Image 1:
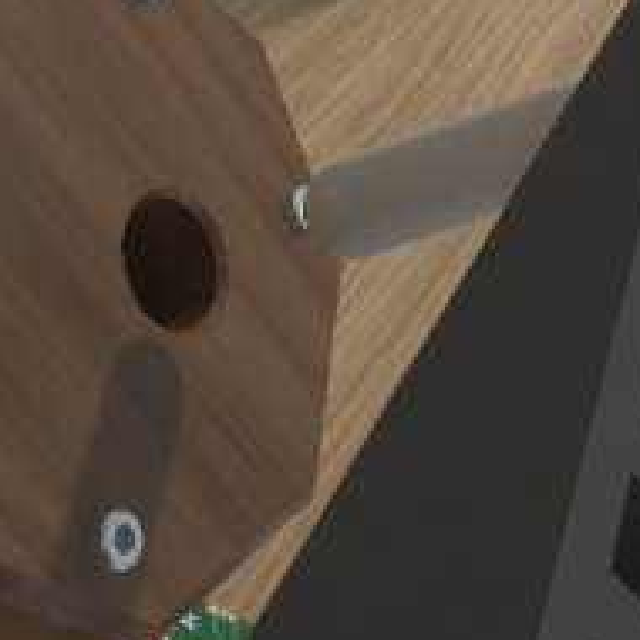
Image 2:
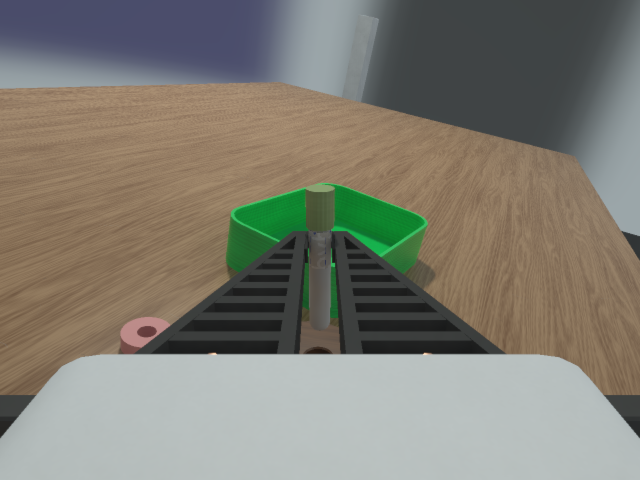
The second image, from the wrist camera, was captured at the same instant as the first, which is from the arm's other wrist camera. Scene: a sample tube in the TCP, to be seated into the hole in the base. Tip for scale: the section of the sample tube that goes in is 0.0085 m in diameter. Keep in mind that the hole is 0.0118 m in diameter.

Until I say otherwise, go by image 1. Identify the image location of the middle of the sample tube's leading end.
[313, 221]
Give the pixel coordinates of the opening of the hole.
[177, 260]
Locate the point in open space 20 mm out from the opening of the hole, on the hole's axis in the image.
[374, 194]
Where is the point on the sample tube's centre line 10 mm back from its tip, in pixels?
[415, 186]
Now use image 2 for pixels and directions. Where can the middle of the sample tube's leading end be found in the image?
[319, 328]
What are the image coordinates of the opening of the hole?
[317, 355]
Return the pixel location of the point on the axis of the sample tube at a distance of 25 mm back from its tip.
[319, 274]
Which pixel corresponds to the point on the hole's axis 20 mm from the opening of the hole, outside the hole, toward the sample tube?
[317, 315]
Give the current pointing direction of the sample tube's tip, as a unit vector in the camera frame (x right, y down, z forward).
[0.00, 0.93, 0.38]
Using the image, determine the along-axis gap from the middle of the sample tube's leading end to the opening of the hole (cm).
1.4
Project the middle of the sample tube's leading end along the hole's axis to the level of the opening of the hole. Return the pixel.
[319, 355]
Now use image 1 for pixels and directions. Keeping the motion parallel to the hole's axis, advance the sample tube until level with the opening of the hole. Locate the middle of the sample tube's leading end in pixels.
[183, 265]
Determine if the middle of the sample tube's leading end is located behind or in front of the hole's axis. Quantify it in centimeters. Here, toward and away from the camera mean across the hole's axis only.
0.0 cm
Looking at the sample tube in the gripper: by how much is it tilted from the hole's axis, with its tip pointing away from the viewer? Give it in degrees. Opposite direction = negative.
0
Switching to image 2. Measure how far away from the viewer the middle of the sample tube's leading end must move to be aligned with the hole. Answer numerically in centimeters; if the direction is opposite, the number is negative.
0.0
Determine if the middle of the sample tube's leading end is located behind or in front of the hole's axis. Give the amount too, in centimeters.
0.0 cm
